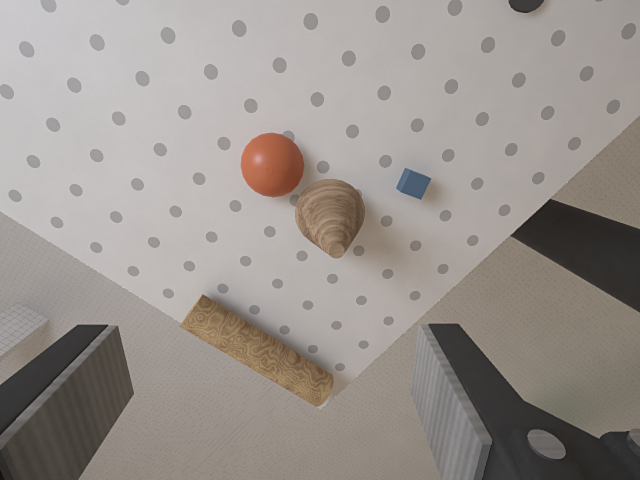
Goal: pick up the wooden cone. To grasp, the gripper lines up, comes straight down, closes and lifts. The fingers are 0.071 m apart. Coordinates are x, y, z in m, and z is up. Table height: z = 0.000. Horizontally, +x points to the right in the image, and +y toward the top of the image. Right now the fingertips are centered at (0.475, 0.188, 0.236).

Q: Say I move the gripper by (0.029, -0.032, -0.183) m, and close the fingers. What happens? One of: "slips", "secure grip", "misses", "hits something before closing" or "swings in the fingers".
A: secure grip
